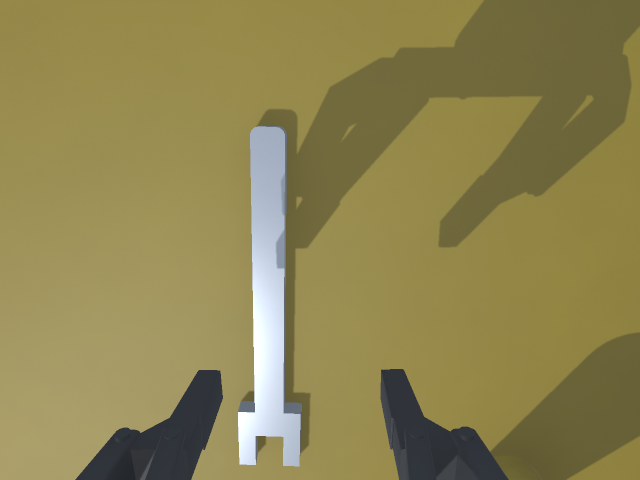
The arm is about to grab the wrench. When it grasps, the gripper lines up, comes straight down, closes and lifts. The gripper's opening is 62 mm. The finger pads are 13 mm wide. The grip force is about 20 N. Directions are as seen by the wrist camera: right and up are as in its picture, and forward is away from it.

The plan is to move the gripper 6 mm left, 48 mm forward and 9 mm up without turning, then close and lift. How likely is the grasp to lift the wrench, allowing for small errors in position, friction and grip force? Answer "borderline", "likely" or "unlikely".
borderline
